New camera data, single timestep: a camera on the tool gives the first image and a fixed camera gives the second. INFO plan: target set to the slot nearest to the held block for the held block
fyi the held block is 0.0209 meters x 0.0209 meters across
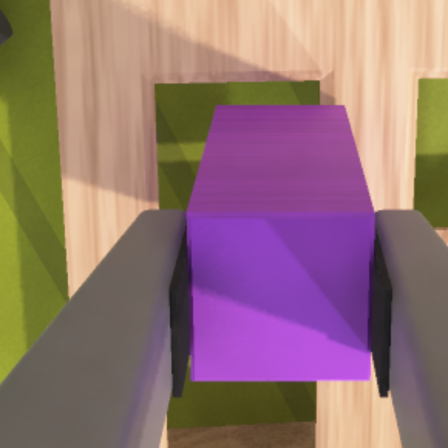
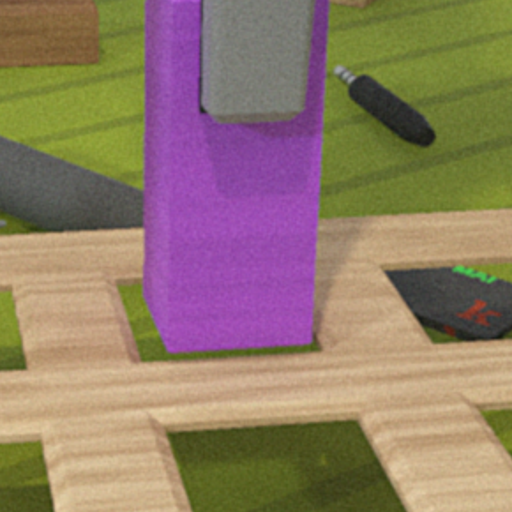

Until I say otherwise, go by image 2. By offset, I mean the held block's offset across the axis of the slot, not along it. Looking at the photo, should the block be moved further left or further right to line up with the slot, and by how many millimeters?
Further left, 1 mm
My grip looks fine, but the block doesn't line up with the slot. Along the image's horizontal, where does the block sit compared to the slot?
To the right of it.
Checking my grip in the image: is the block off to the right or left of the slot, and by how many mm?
Right, 1 mm
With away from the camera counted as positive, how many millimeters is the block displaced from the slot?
-7 mm
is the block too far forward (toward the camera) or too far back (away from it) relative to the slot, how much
too far forward, 7 mm
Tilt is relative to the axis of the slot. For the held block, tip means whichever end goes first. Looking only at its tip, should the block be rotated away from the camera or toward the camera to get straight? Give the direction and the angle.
Away from the camera, 5.2°
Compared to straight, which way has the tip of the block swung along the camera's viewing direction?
Toward the camera
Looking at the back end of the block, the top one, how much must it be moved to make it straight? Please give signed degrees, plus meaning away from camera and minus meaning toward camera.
-5.2°
